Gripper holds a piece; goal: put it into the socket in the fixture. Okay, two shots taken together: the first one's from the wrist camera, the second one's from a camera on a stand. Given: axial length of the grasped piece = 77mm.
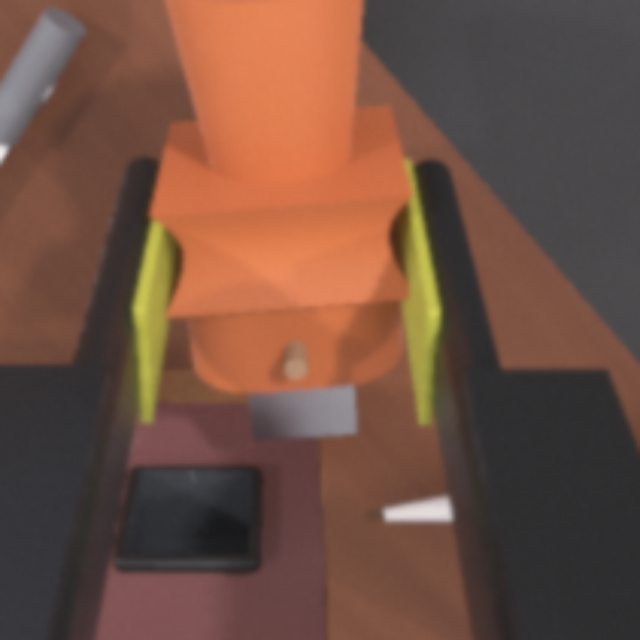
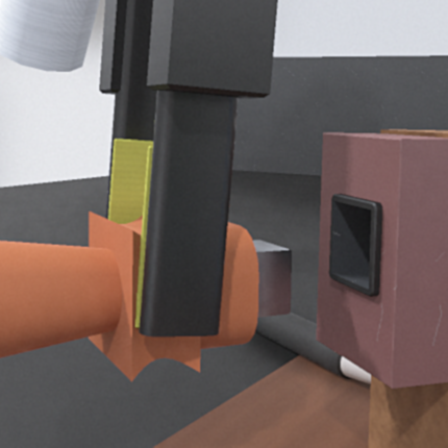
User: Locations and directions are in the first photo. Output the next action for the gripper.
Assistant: Swing the piece's rear end 5° to the right, pivoting on its tip. Move the piece 19.1 mm to the left and 11.0 mm nearer to the camera. Then push it straight in.
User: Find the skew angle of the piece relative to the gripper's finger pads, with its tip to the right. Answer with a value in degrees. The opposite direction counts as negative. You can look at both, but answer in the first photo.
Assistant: 5
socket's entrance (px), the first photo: (191, 510)
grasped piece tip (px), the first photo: (304, 406)
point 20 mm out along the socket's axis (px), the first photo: (188, 410)
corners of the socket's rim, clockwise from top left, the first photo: (140, 470), (252, 471), (248, 555), (124, 554)
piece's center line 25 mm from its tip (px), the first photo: (292, 279)
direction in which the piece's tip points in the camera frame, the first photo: [0.08, 0.93, 0.36]
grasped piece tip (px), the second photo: (276, 275)
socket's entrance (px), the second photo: (350, 243)
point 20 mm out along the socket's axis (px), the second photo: (278, 245)
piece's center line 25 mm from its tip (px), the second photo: (191, 282)
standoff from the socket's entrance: 12.1 mm
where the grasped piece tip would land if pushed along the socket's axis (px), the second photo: (316, 273)
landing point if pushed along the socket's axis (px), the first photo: (303, 464)
